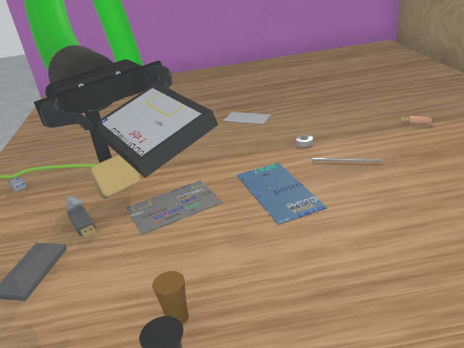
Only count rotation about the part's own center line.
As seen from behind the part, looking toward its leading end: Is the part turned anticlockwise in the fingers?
no
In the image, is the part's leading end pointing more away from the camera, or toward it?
toward
